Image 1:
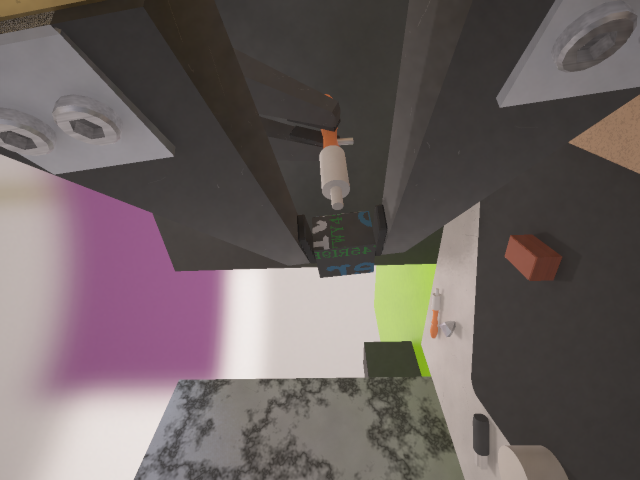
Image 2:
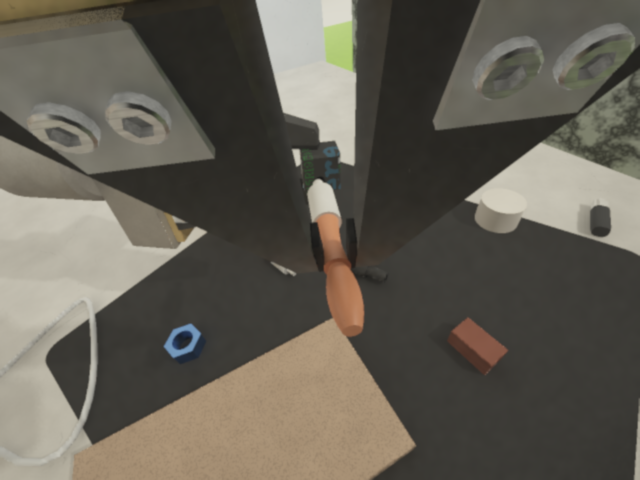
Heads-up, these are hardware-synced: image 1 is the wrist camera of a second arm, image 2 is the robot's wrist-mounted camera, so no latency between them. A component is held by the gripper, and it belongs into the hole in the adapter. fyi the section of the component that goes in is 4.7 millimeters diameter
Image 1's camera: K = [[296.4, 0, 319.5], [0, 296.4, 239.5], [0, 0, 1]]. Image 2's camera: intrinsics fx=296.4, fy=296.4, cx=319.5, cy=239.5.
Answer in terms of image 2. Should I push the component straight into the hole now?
Not yet. Shift the component 1 mm right and 4 mm farther from the camera. Then guide it straight in.

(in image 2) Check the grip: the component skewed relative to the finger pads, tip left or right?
left
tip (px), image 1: [337, 206]
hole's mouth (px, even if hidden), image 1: [350, 225]
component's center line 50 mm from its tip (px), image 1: [329, 132]
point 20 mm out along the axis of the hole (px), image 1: [344, 189]
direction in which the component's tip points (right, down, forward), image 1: [0.05, 0.81, -0.58]
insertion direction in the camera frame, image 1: [0.06, 0.81, -0.59]
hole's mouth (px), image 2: [320, 181]
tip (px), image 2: [317, 183]
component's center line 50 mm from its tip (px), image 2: [334, 255]
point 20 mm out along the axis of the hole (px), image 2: [325, 202]
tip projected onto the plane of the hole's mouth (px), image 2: [315, 174]
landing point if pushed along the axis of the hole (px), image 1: [339, 222]

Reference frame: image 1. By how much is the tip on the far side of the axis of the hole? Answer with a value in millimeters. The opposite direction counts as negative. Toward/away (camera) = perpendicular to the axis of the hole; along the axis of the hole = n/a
-2
